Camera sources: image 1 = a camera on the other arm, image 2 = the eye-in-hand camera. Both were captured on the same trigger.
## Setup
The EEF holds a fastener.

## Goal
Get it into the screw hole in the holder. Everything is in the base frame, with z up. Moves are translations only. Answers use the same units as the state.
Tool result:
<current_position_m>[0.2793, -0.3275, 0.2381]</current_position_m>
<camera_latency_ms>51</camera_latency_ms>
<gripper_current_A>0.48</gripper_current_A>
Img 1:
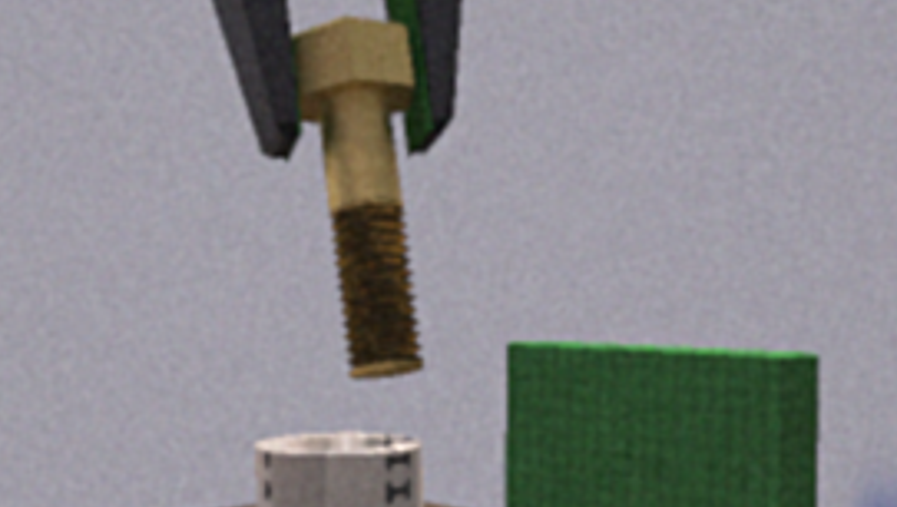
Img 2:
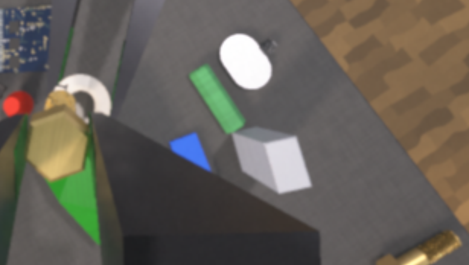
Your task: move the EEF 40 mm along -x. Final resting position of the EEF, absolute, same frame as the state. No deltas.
[0.2393, -0.3275, 0.2381]

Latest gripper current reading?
0.48 A
